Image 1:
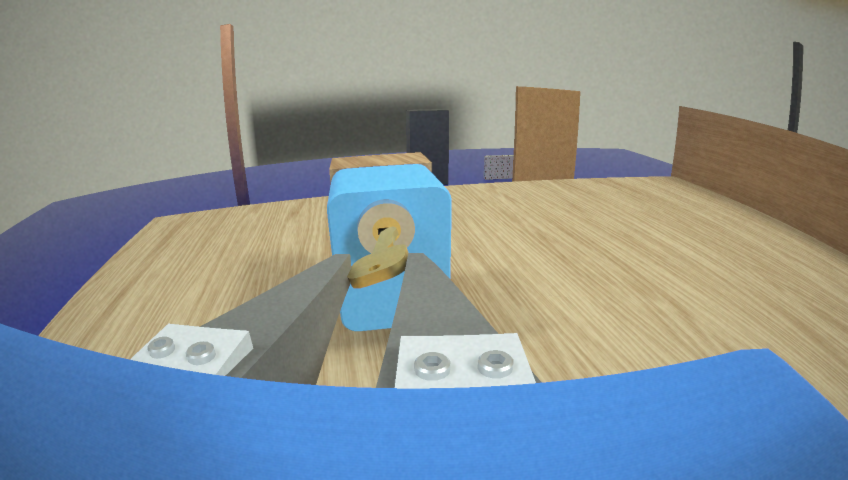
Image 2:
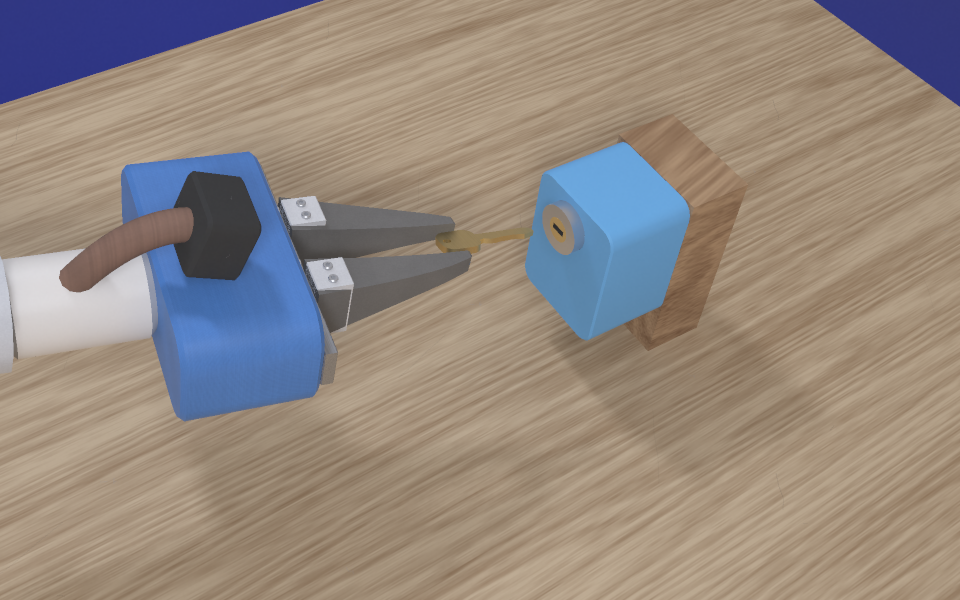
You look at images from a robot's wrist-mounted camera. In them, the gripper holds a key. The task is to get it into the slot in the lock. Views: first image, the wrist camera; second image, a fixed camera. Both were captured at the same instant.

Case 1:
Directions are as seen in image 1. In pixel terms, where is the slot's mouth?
(386, 230)

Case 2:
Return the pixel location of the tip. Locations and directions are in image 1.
(391, 229)

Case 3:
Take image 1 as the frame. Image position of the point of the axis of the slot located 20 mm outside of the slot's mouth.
(391, 248)

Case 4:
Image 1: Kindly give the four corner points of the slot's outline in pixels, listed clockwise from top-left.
(377, 228), (395, 226), (395, 233), (378, 234)

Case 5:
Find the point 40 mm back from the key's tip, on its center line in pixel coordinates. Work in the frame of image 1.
(379, 265)

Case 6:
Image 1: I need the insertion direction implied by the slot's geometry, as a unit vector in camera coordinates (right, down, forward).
[-0.19, -0.39, 0.90]

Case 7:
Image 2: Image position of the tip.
(532, 231)

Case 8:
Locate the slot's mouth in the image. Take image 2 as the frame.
(558, 229)

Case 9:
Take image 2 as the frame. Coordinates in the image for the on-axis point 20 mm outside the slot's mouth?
(525, 243)

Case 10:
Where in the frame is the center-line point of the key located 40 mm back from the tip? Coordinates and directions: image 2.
(457, 242)

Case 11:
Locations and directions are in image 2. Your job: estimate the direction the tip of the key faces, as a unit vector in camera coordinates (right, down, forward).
[0.91, -0.15, 0.39]

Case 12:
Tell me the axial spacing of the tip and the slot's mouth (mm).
17.6 mm

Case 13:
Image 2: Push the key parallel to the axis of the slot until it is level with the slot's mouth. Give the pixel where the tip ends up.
(560, 220)

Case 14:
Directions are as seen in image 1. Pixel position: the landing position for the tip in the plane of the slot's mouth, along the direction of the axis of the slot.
(387, 216)

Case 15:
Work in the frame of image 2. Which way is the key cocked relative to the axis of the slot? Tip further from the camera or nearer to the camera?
nearer

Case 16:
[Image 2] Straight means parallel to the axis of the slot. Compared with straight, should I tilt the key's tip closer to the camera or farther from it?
Farther from the camera.

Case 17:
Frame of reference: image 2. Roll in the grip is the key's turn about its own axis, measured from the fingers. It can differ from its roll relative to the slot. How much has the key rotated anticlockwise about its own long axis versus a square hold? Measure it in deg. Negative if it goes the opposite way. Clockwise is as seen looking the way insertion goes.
19

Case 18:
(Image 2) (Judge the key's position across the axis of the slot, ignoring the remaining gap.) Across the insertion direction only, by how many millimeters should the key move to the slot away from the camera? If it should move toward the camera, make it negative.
+6.2 mm

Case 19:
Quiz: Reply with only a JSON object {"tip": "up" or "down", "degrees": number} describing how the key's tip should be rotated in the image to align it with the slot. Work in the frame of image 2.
{"tip": "up", "degrees": 13}

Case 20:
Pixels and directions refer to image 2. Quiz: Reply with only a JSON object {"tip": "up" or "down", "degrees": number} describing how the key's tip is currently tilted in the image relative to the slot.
{"tip": "down", "degrees": 13}

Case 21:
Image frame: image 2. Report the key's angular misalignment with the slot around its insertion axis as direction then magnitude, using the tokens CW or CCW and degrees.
CCW 19

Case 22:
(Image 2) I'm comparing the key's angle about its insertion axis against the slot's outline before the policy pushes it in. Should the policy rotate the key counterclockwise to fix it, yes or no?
No.

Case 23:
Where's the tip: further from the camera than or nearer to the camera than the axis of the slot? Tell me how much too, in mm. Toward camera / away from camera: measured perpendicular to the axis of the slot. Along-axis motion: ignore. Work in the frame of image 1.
nearer, 7.0 mm

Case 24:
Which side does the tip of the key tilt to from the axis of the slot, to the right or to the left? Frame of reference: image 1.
right

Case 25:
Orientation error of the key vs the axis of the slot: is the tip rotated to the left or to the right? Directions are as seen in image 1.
right
